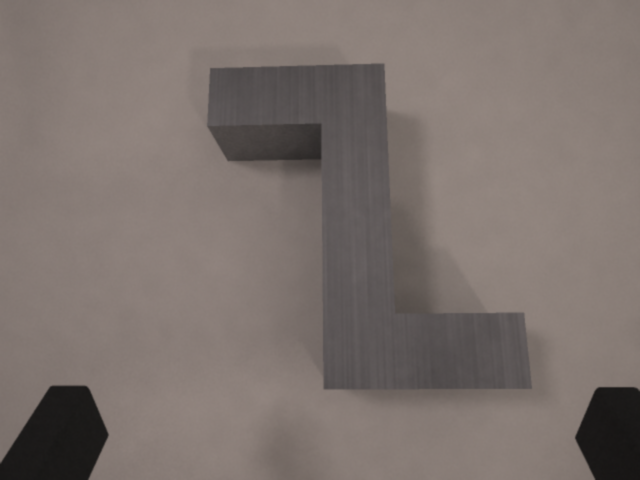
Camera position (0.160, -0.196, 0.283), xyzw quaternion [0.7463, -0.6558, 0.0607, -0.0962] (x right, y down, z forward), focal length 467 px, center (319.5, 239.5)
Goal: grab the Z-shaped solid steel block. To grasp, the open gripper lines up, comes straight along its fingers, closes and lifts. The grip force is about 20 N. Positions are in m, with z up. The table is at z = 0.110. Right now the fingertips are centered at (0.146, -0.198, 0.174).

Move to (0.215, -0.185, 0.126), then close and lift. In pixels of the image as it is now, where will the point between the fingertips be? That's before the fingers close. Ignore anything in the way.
(325, 183)

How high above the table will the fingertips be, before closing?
0.016 m

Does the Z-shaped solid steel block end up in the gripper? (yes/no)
yes

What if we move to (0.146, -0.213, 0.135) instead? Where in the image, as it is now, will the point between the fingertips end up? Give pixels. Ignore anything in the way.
(386, 401)

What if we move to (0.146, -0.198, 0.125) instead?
(337, 391)

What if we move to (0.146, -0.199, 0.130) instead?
(341, 393)

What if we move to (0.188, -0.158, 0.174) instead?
(197, 210)

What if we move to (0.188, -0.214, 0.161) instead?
(419, 249)
